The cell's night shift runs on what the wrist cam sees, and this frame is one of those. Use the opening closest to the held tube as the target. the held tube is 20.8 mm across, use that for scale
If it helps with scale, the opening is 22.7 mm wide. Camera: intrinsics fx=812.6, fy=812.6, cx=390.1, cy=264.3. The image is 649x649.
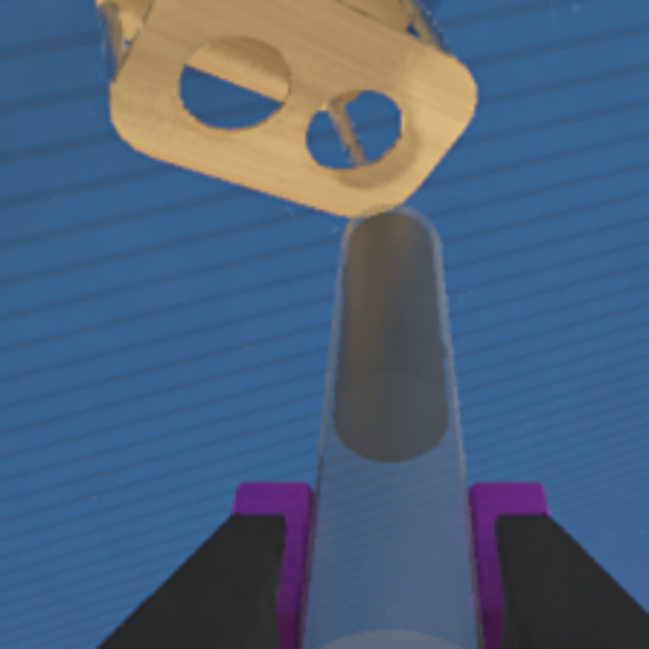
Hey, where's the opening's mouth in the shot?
x=356, y=136

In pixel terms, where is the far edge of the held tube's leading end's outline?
x=403, y=282

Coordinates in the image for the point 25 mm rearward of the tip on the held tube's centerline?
x=390, y=311

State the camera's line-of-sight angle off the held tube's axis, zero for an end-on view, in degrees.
29

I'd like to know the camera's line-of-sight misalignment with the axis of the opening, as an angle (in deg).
41

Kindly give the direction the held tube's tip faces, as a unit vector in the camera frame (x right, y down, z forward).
[0.00, -0.50, 0.87]

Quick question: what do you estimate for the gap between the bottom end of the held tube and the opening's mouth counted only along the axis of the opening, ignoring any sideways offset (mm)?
26.0

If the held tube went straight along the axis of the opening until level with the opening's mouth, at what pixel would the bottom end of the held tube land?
x=357, y=167

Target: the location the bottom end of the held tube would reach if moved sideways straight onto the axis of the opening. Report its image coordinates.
x=391, y=214

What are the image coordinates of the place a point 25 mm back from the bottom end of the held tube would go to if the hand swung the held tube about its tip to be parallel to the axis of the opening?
x=429, y=337

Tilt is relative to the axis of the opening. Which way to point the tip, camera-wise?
Toward the camera.

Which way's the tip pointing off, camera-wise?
Away from the camera.

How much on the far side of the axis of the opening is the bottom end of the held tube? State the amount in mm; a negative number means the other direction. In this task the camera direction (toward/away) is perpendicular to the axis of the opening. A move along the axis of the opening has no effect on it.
8.7

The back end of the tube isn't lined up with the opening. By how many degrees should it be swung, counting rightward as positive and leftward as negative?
+11°

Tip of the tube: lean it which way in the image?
Left
